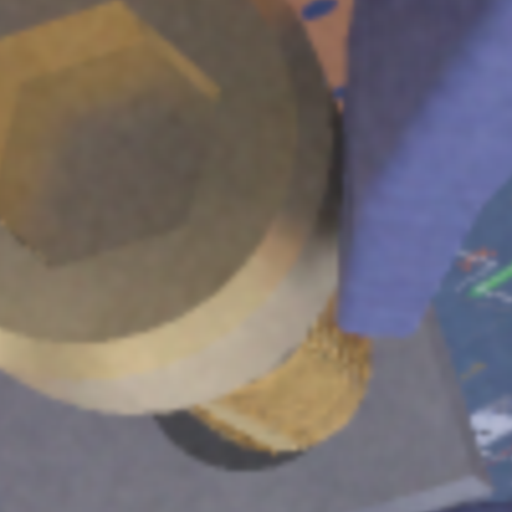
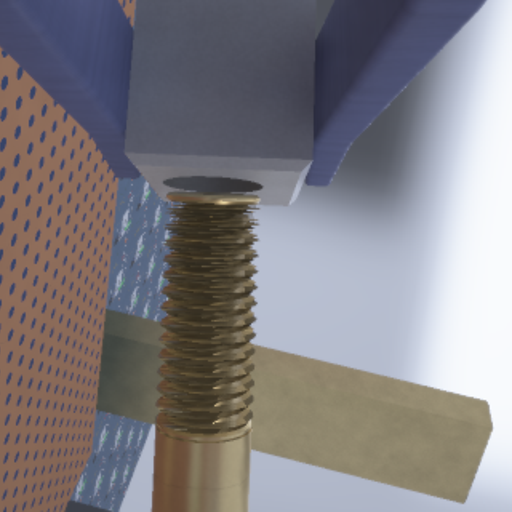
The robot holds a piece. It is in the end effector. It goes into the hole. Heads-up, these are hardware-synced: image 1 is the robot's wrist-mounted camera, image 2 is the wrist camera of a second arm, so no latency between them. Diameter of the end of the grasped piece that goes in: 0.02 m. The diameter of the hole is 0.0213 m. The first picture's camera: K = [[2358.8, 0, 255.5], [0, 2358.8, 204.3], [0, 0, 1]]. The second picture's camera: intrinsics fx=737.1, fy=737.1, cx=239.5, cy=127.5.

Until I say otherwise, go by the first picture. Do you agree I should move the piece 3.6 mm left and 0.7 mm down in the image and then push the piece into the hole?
Not yet. Tilt the piece's tail end 10 degrees right and 3 degrees up in the image, pivoting on its tip. Then make that move, and slide it straight in.
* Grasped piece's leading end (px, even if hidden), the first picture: [280, 359]
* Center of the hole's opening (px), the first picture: [244, 370]
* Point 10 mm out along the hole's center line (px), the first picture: [247, 350]
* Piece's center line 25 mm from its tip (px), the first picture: [245, 319]
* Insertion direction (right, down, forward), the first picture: [-0.04, 0.26, 0.96]
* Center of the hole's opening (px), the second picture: [213, 185]
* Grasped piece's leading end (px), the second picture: [213, 193]
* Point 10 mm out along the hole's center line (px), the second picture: [210, 232]
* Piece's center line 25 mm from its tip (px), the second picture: [208, 316]
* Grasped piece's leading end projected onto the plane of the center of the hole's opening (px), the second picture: [214, 182]
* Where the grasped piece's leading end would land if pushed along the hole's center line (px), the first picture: [278, 363]
